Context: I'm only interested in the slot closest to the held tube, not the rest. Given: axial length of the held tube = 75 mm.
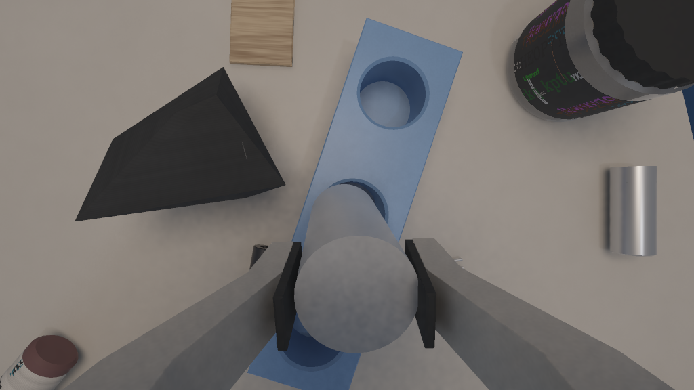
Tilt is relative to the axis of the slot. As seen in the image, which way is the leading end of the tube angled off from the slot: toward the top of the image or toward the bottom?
top
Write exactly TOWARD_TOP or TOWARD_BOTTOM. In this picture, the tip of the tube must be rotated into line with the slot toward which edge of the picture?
TOWARD_BOTTOM
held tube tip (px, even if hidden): (343, 216)
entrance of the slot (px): (352, 214)
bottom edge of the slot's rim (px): (352, 247)
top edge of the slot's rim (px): (352, 181)
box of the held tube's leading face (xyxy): [314, 187, 372, 244]
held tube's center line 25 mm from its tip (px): (346, 232)
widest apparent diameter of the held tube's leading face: 59 px
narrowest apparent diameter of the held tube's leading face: 57 px
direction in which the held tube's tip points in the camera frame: [-0.04, -0.17, 0.98]
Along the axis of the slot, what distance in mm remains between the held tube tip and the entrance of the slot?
Unclear from nearly end-on: about 0 to 16 mm. A look from the side would settle it.
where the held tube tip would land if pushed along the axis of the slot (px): (342, 214)
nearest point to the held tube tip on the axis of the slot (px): (353, 216)
